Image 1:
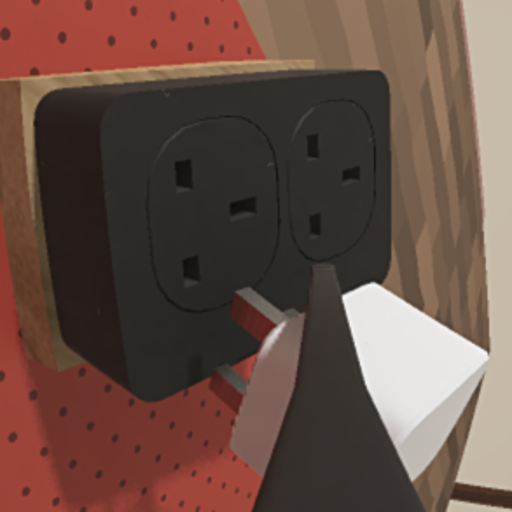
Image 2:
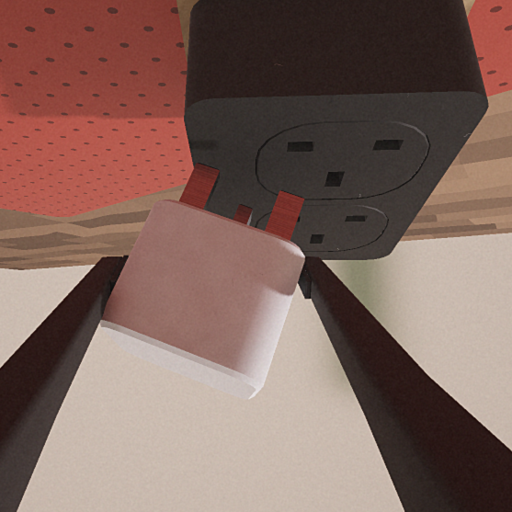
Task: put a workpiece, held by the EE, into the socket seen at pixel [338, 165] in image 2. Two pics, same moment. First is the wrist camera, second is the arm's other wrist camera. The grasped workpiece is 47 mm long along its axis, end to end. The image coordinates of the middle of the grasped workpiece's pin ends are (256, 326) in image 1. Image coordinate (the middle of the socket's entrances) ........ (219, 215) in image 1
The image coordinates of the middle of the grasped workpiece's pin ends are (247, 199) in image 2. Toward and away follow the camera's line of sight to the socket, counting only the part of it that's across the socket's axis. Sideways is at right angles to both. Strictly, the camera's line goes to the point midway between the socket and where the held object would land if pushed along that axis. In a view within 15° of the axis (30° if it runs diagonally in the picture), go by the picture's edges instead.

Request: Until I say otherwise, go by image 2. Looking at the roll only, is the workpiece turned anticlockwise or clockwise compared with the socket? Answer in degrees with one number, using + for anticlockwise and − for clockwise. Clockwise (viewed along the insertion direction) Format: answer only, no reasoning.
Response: -4.5
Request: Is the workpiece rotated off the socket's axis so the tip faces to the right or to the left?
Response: Right
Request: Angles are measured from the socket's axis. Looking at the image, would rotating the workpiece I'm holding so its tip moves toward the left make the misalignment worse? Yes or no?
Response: No
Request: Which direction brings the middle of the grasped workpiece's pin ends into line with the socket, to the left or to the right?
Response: Right
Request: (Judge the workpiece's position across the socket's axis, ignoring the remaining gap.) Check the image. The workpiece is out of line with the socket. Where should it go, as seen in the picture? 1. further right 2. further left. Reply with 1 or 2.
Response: 1
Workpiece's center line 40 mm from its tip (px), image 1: (394, 431)
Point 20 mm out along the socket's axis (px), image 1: (283, 231)
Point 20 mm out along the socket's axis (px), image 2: (344, 232)
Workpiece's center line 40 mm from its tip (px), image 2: (191, 339)
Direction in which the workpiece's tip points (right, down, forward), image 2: [0.36, -0.86, 0.36]
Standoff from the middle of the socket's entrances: 10.4 mm
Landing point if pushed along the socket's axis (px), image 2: (247, 166)
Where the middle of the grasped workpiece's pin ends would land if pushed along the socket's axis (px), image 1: (225, 314)
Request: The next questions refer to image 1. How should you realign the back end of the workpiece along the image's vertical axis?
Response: Tilt it up
